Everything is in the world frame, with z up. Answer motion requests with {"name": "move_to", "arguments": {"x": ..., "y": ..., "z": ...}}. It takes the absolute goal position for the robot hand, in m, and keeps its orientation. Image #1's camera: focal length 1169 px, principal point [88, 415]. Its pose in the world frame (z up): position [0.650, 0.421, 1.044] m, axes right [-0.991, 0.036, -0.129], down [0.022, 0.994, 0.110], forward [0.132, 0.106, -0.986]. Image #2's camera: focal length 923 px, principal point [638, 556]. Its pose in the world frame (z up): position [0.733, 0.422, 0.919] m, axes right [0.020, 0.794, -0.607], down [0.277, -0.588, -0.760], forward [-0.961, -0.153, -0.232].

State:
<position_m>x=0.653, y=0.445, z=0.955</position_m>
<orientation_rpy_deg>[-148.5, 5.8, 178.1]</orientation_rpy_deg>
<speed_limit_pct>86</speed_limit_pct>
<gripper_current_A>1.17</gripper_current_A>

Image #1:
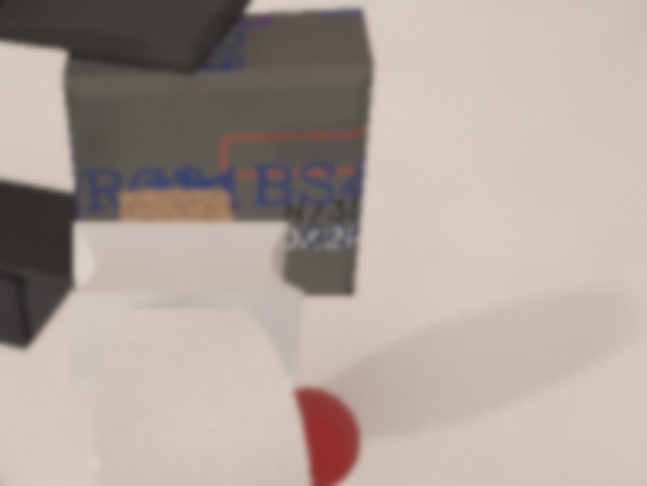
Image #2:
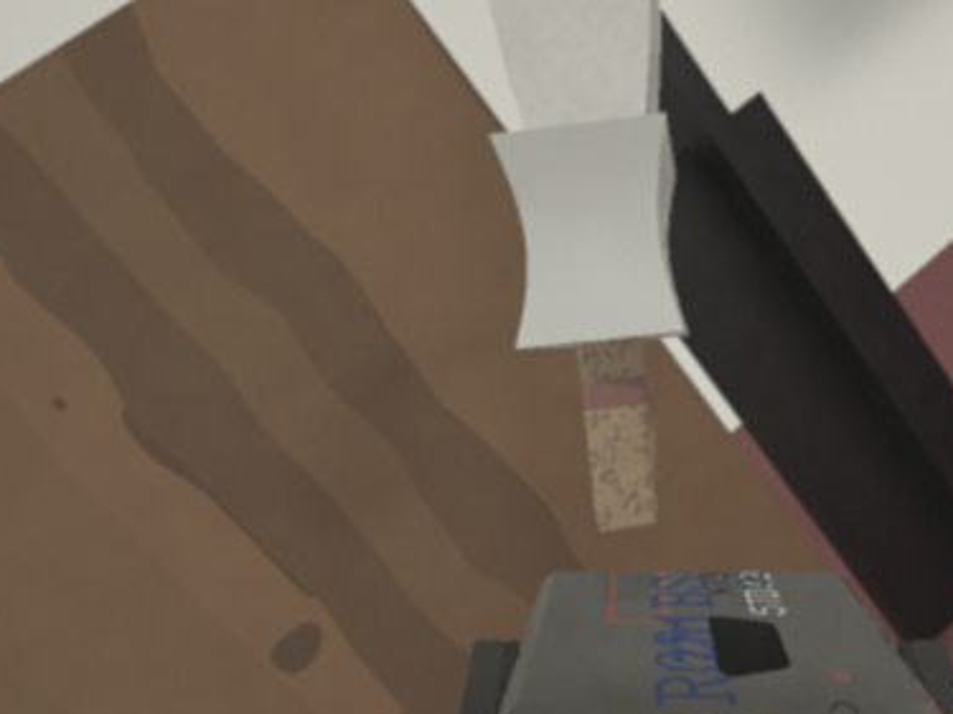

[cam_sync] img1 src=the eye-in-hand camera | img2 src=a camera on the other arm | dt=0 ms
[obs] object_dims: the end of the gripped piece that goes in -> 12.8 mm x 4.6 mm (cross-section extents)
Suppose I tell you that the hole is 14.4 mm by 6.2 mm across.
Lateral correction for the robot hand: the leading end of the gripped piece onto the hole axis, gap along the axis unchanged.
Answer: {"name": "move_to", "arguments": {"x": 0.653, "y": 0.453, "z": 0.949}}
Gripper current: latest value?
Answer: 1.17 A
